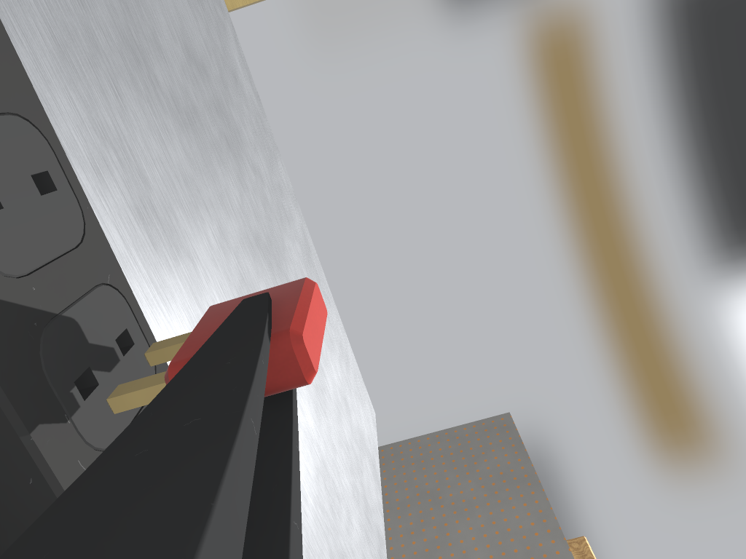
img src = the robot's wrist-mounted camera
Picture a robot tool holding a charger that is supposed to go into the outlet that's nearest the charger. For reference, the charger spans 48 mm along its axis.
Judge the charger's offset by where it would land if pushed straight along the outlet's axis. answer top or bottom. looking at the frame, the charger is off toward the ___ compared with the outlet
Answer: bottom
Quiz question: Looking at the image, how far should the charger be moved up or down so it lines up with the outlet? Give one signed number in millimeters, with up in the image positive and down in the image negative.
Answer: +5.4 mm
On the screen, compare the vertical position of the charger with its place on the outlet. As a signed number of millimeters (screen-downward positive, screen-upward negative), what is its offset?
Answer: +5.4 mm
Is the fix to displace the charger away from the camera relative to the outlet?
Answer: Yes
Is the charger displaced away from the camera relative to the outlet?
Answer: No
